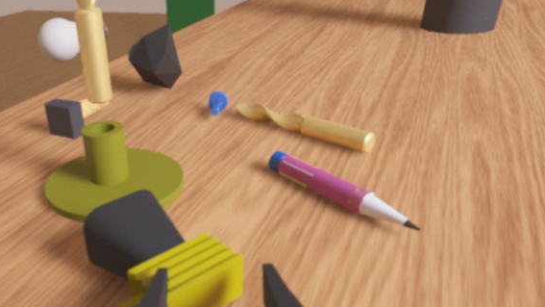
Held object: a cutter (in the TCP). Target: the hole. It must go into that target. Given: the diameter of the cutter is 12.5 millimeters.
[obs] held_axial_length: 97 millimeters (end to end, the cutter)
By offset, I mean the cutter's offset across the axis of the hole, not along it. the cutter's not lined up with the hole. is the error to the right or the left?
to the right
